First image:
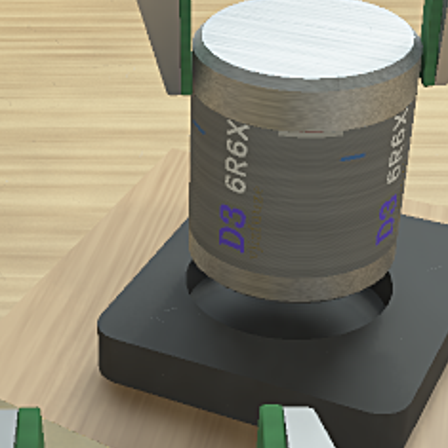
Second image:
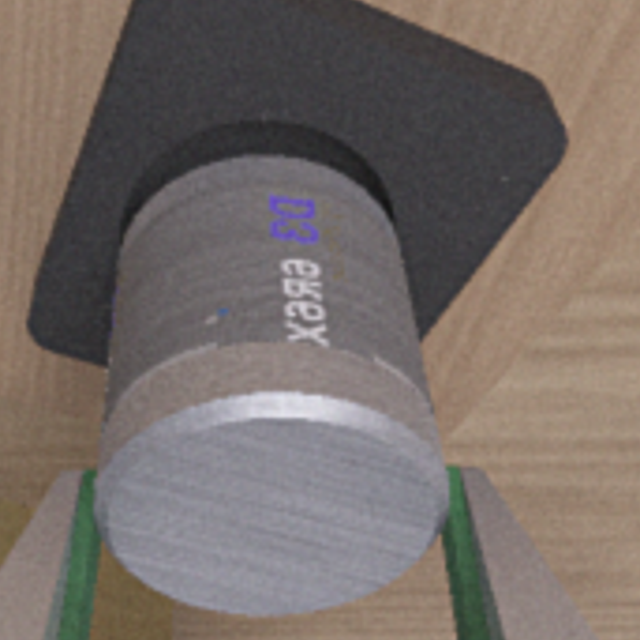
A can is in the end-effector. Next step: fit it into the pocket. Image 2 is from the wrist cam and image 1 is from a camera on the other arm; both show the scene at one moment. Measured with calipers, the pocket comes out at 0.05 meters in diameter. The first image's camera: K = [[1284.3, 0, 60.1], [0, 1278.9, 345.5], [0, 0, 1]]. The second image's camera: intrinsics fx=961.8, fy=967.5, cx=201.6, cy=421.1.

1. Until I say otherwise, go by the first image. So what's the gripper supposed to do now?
It's lined up and straight, so push it straight in.

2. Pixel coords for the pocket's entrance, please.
(288, 279)

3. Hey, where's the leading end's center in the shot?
(290, 250)

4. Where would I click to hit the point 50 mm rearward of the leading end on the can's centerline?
(304, 56)

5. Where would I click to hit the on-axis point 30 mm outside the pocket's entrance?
(296, 171)

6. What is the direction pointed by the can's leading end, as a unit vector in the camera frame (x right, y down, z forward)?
[0.04, 0.80, 0.60]

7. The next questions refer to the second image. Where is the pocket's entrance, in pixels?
(256, 244)

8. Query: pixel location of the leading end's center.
(258, 271)

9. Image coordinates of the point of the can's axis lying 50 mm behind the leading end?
(269, 497)

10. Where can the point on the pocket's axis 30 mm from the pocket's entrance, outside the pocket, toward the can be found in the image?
(262, 359)

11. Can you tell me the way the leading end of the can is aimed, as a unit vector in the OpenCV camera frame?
[0.01, -0.74, 0.68]

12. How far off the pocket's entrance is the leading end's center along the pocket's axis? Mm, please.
8.1 mm

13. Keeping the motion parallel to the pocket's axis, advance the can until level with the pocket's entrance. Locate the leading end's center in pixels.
(256, 243)

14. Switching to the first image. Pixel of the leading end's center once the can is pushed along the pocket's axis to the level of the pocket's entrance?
(287, 278)
